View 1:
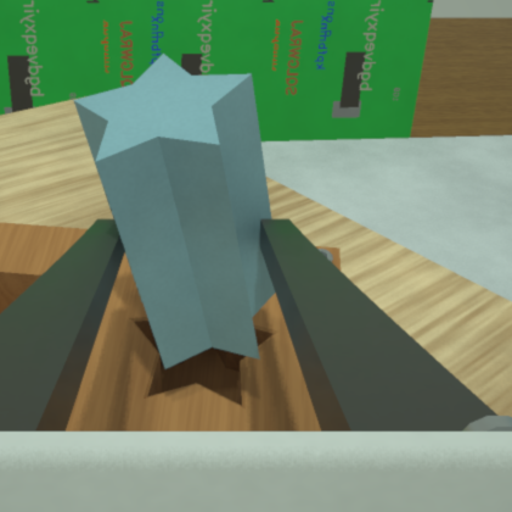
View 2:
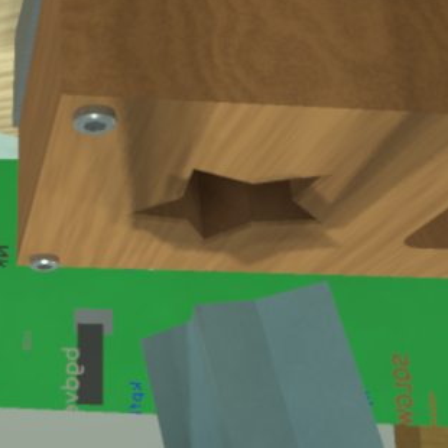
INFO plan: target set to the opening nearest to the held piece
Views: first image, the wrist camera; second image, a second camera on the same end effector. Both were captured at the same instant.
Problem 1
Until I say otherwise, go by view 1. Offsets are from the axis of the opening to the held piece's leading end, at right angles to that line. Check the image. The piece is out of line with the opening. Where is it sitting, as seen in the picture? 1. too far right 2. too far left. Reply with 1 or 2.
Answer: 1
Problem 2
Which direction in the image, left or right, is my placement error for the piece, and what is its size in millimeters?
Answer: Right, 2.4 mm
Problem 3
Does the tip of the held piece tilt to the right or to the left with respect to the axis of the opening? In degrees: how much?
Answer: Right, 9.7°
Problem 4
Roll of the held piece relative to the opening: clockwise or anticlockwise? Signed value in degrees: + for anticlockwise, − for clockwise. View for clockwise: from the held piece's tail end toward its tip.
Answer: 6.2
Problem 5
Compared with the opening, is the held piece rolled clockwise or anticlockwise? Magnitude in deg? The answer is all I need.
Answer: Anticlockwise, 6.2°
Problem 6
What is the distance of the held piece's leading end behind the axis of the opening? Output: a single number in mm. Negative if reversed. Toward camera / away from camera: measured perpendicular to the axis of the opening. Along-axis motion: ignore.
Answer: -5.9
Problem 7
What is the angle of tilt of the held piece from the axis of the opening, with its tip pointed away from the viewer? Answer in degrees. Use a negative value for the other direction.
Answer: -0.9
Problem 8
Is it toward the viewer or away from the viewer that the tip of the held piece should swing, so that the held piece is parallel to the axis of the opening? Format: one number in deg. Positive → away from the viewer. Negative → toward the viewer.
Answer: 0.9
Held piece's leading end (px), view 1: [211, 312]
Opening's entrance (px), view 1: [201, 345]
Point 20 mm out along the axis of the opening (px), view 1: [201, 294]
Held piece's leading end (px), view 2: [242, 314]
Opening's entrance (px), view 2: [233, 207]
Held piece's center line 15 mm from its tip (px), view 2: [269, 410]
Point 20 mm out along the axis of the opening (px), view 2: [247, 317]
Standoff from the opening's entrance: 21.0 mm
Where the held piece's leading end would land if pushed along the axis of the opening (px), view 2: [227, 195]
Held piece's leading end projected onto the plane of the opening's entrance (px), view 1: [210, 365]
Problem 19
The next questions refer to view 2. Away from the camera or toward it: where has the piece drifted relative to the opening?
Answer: Toward it
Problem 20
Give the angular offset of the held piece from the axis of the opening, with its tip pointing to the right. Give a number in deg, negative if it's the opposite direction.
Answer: -9.1
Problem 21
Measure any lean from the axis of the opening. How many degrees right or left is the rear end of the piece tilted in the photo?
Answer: 9.1° right.
